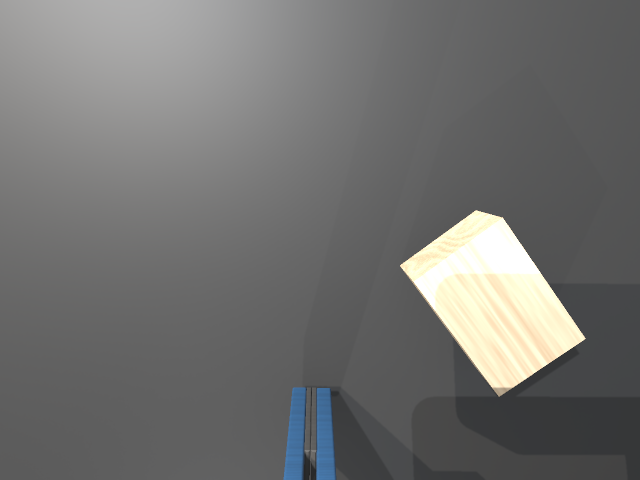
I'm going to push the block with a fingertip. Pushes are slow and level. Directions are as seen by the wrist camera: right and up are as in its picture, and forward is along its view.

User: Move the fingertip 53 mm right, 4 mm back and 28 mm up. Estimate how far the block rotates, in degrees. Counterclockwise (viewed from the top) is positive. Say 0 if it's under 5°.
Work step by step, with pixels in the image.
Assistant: The push goes from (311, 413) to (496, 320).
In the image, it goes mostly right.
The center of mass is at (487, 299). Projected to the push's height, it's at (482, 296).
The push's line passes below the center of mass.
Pushing right, below the center of mass, turns it counterclockwise.
Answer: 34
